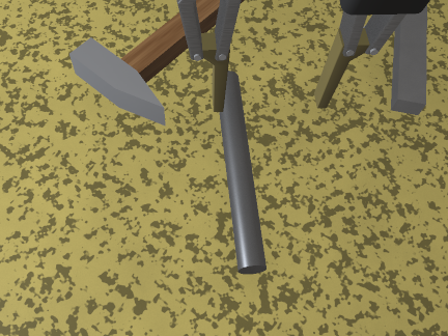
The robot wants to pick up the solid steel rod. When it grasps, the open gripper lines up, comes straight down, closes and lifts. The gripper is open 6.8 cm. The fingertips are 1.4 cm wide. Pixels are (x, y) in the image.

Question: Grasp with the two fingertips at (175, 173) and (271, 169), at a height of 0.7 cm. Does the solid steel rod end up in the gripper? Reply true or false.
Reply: true
